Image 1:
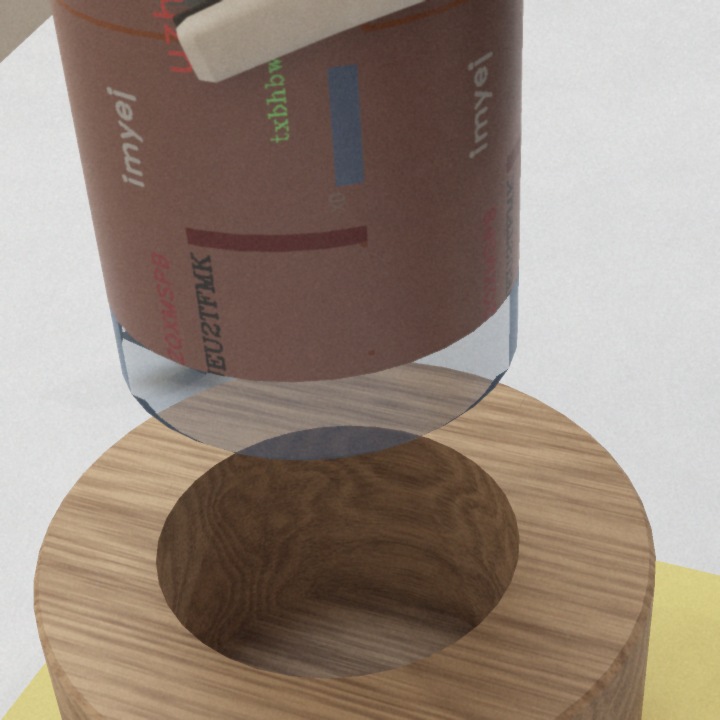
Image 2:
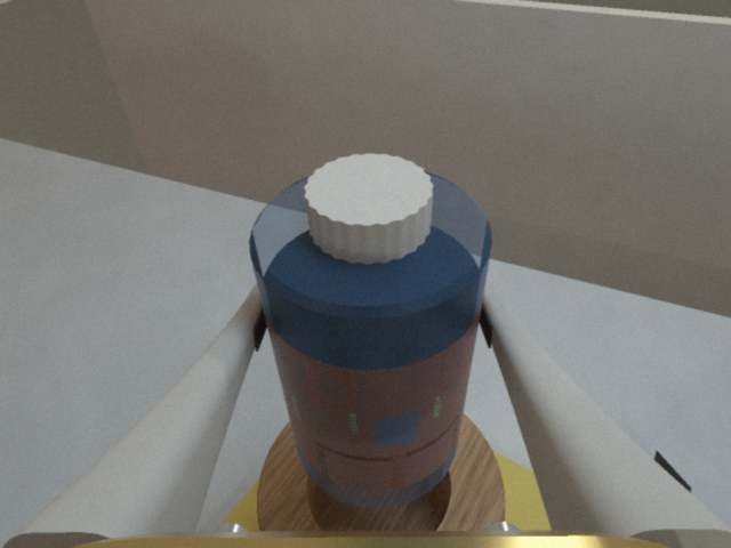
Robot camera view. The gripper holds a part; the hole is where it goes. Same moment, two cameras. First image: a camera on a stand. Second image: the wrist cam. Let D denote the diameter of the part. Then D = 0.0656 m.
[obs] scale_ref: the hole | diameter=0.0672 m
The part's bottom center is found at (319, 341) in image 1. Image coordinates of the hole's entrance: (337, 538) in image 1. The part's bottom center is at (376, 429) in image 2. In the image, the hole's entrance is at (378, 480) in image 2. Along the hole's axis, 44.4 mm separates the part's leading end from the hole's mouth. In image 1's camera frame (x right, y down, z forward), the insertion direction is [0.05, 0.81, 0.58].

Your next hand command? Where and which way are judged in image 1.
It's lined up and straight, so guide it straight in.
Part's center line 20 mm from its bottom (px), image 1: (310, 237)
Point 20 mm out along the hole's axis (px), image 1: (330, 455)
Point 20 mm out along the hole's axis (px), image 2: (377, 459)
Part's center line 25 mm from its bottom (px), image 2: (375, 394)
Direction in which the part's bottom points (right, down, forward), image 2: [0.03, 0.73, 0.68]
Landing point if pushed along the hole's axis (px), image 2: (378, 480)
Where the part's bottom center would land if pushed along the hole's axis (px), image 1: (336, 538)
